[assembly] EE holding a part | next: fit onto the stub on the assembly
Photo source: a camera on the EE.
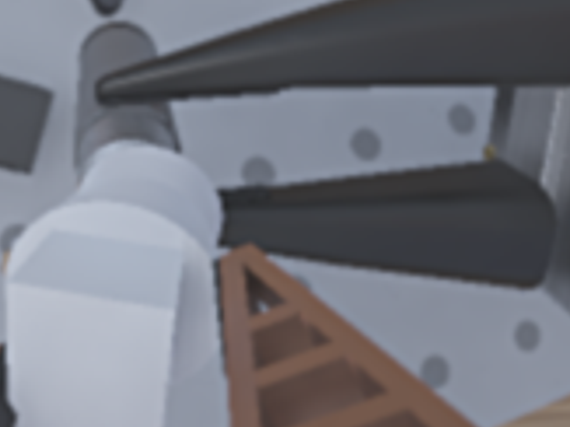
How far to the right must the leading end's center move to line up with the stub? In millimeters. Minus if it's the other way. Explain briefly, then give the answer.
Leading end at [149, 212], stub at [130, 194]
Gap along the axis ≈ 10.7 mm
Pushed straight on, it lands at [146, 189]
Its miss has a component of 15.9 px to the right
Scale that way ≈ 5.28 px/mm
Offset = 15.9 / 5.28 = 3.0 mm
Answer: -3.0
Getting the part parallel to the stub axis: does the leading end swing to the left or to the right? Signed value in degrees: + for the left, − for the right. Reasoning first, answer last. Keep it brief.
Leading end at [149, 212]
30 mm back along its center line: [112, 304]
If it were straight, that would be at [160, 291]
The difference has a component of 48.4 px to the left
At about 6.63 px/mm, that's 48.4 / 6.63 = 7.3 mm
Its back end leans asin(7.3 / 30) = 14° that way, so its leading end points to the right
Answer: 14
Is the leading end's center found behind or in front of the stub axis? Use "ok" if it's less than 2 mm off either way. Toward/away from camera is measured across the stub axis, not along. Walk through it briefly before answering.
Leading end at [149, 212], stub at [130, 194]
Gap along the axis ≈ 10.7 mm
Pushed straight on, it lands at [146, 189]
Its miss has a component of 3.3 px toward the viewer
Scale that way ≈ 4.88 px/mm
Offset = 3.3 / 4.88 = 0.7 mm
Answer: ok
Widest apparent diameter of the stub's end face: 87 px
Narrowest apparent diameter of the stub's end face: 80 px
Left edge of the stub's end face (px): [87, 200]
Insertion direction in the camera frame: [-0.07, -0.48, 0.87]
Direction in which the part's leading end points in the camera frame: [0.17, -0.55, 0.82]
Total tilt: 14°
